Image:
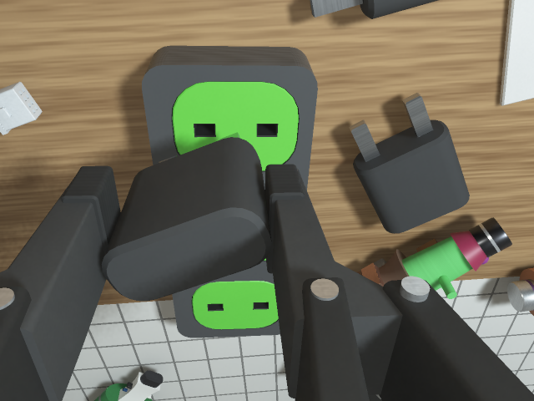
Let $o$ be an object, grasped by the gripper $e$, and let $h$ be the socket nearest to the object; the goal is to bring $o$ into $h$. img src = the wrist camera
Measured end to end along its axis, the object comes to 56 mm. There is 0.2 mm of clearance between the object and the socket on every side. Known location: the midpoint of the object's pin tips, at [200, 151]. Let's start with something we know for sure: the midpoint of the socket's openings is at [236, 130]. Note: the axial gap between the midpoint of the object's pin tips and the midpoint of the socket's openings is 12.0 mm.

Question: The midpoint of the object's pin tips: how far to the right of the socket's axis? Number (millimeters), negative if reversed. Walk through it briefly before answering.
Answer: Tip at [200, 151], socket at [236, 130]
Gap along the axis ≈ 12.0 mm
Pushed straight in, it lands at [202, 134]
Its miss has a component of 33.6 px to the left
Scale that way ≈ 2.84 px/mm
Offset = 33.6 / 2.84 = 11.8 mm
Answer: -11.8

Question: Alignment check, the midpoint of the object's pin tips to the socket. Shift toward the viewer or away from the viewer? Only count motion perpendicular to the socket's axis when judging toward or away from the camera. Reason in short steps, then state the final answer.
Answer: Tip at [200, 151], socket at [236, 130]
Gap along the axis ≈ 12.0 mm
Pushed straight in, it lands at [202, 134]
Its miss has a component of 6.2 px away from the viewer
Scale that way ≈ 2.54 px/mm
Offset = 6.2 / 2.54 = 2.4 mm
Answer: toward

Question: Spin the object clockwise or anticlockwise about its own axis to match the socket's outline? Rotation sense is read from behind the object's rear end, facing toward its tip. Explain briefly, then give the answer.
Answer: Across its tip, its midline runs from [162, 166] to [240, 136]
Matched to the socket, that would run from [157, 151] to [243, 151]
So it's rolled about 22° anticlockwise
Answer: clockwise

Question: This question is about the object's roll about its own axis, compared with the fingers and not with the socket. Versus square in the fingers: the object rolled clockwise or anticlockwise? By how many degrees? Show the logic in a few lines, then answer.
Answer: Across its tip, its midline runs from [162, 166] to [240, 136]
Square in the fingers, that would run from [157, 151] to [243, 151]
So it's rolled about 22° anticlockwise
Answer: 22° anticlockwise

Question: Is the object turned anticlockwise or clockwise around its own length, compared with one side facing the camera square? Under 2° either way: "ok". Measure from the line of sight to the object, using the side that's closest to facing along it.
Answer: anticlockwise

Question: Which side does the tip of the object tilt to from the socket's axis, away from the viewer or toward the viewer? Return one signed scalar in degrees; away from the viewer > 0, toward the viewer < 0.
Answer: 4

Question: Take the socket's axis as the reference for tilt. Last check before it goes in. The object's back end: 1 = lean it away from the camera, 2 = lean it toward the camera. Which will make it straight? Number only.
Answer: 1
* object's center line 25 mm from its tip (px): [195, 190]
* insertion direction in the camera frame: [-0.06, -0.60, 0.80]
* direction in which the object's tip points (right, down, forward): [-0.07, -0.54, 0.84]
